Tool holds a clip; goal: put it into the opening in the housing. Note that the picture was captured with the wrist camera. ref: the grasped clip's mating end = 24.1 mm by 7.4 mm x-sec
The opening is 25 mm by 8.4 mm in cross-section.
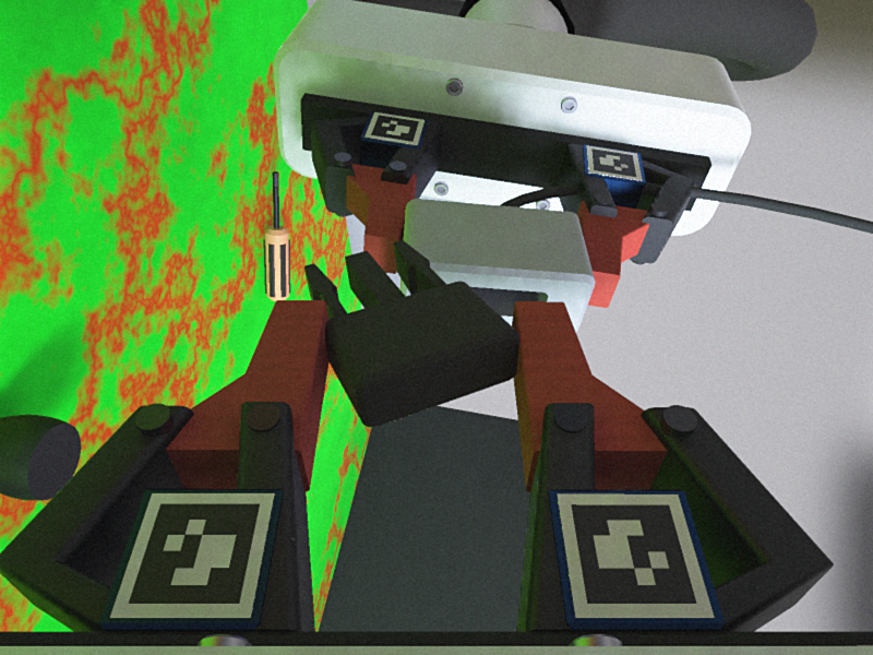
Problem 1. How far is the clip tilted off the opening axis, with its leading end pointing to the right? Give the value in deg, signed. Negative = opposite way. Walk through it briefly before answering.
Leading end at (357, 268)
30 mm back along its center line: (412, 339)
If it were straight, that would be at (343, 379)
The difference has a component of 69.5 px to the right
At about 5.76 px/mm, that's 69.5 / 5.76 = 12.1 mm
Its rear end leans asin(12.1 / 30) = 24° that way, so its leading end points to the left
Final answer: -24

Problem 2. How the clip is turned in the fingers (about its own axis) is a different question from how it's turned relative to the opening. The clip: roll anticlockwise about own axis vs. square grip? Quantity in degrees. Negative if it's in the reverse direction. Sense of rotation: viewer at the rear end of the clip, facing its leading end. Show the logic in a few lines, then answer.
Across its leading end, its midline runs from (307, 282) to (405, 255)
Square in the fingers, that would run from (306, 277) to (406, 259)
So it's rolled about 5° anticlockwise
Final answer: 5

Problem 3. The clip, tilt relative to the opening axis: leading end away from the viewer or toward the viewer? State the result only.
Away

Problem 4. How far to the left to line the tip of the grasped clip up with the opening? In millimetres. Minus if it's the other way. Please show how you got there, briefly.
Leading end at (357, 268), opening at (492, 302)
Gap along the axis ≈ 6.5 mm
Pushed straight in, it lands at (360, 249)
Its miss has a component of 132.5 px to the left
Scale that way ≈ 4.48 px/mm
Offset = 132.5 / 4.48 = 29.6 mm
Final answer: -29.6

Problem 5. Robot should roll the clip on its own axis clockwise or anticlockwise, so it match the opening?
clockwise

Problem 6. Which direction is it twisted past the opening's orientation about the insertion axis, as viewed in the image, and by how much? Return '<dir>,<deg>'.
counterclockwise,8

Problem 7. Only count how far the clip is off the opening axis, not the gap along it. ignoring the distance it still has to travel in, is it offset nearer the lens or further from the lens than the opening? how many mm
nearer the lens, 15.2 mm

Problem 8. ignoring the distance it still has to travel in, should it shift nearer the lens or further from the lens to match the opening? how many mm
further from the lens, 15.2 mm

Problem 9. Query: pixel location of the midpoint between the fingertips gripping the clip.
(420, 323)

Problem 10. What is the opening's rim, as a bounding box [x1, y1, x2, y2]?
[436, 284, 549, 318]

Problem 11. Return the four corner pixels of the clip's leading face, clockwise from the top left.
(303, 266), (404, 239), (407, 270), (310, 297)

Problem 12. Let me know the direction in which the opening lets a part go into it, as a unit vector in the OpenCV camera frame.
[0.00, -0.71, 0.70]

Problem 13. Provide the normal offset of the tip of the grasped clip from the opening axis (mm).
33.3 mm

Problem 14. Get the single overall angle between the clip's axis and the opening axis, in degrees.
27 deg
